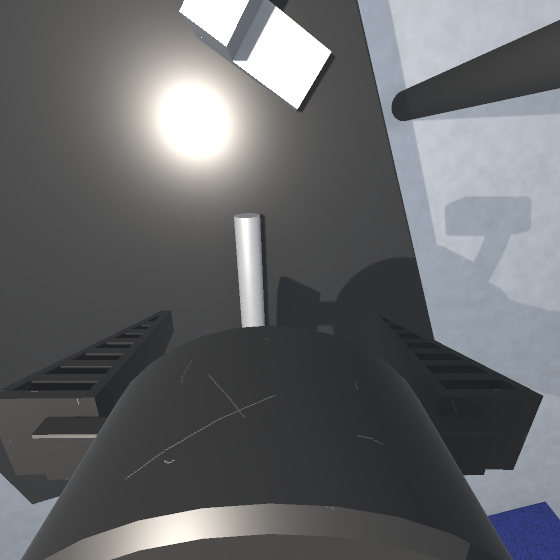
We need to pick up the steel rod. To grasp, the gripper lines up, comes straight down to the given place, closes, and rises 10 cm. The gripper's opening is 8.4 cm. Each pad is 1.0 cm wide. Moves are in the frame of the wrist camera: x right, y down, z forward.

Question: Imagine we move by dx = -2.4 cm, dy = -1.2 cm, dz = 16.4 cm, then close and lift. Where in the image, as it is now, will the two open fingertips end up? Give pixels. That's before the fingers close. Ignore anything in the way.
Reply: (205, 286) and (294, 286)

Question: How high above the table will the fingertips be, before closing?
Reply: 0.7 cm

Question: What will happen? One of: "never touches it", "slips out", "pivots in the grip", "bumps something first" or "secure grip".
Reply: secure grip

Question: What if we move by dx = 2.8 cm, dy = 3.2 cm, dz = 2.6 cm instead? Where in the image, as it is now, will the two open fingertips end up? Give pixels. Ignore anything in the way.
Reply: (243, 377) and (407, 377)

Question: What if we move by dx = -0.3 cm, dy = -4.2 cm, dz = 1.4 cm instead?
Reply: (176, 227) and (353, 229)

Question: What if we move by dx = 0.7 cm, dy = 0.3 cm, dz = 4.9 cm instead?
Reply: (213, 316) and (357, 316)

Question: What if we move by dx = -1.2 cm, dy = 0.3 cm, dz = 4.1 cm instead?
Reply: (174, 317) and (326, 318)
